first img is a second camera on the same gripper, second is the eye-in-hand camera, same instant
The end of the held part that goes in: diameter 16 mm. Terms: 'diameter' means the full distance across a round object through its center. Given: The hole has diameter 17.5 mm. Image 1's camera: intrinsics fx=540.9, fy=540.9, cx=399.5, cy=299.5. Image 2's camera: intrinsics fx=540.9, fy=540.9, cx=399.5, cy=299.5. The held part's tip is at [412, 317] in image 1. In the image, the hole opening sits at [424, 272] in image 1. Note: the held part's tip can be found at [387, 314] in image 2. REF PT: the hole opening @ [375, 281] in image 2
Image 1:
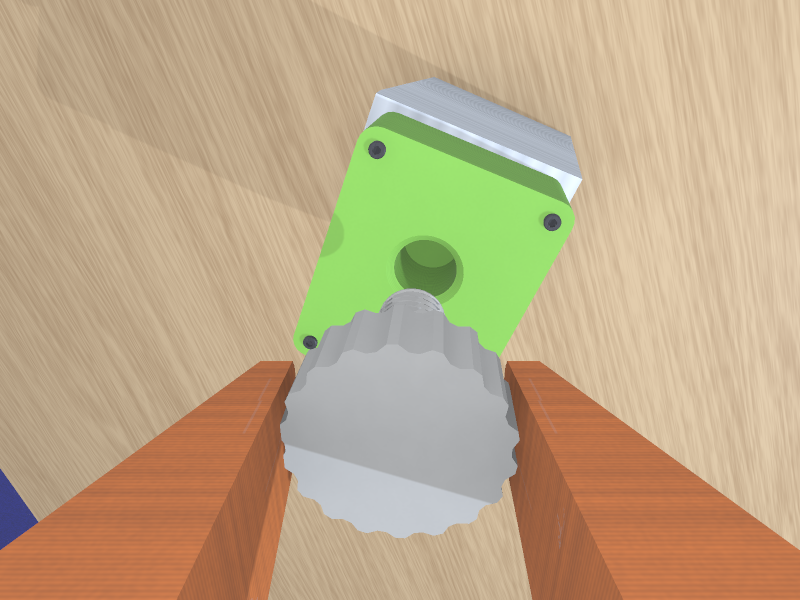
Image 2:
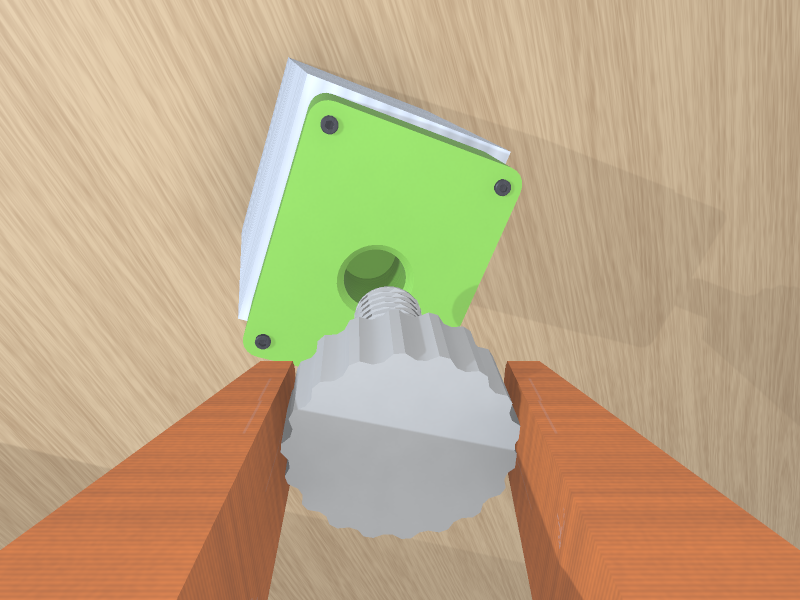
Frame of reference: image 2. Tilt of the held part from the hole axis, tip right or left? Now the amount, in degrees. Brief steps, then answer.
Tip at [387, 314]
30 mm back along its center line: [396, 391]
If it were straight, that would be at [407, 385]
The difference has a component of 12.2 px left
At about 5.36 px/mm, that's 12.2 / 5.36 = 2.3 mm
Its tail end leans asin(2.3 / 30) = 4° that way, so its tip points right
Answer: 4 deg right
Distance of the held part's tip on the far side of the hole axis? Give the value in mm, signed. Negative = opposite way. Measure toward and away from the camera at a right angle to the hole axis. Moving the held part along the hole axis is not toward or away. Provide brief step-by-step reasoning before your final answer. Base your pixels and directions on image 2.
Image 2: tip at [387, 314], hole at [375, 281]
Image 1: tip at [412, 317], hole at [424, 272]
Let g be the gap along the axis, d the offset away from image 2's camera, and s the offset to the right in image 2
s ≈ 0.7 mm
In image 2 it looks 8.3 mm out along the axis: 0.4 g + 0.92 d - 0.01 s = 8.3
In image 1 it looks 11.0 mm out along the axis: 0.42 g - 0.83 d + 0.38 s = 11.0
Solving: g = 23.3 mm, d = -1.1 mm
Answer: -1.1
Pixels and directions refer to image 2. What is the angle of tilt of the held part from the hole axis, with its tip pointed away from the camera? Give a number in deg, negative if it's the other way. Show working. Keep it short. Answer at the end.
If it were straight, the held part would be seen about 27° from end-on
It's seen about 29° from end-on
Its tail end leans 29 - 27 = 2° farther from the camera, so its tip points closer to the camera
Answer: -2
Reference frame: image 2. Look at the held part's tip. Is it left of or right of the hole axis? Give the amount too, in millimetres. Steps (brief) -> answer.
Tip at [387, 314], hole at [375, 281]
Gap along the axis ≈ 23.5 mm
Pushed straight in, it lands at [377, 277]
Its miss has a component of 2.5 px right
Scale that way ≈ 3.63 px/mm
Offset = 2.5 / 3.63 = 0.7 mm
Answer: 0.7 mm right
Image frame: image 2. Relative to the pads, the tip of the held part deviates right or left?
left
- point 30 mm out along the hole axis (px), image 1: [410, 326]
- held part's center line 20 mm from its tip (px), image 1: [407, 361]
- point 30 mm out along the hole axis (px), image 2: [389, 332]
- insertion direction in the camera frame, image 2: [-0.14, -0.41, 0.90]
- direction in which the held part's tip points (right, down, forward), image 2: [-0.07, -0.45, 0.89]
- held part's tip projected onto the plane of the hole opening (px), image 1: [422, 276]
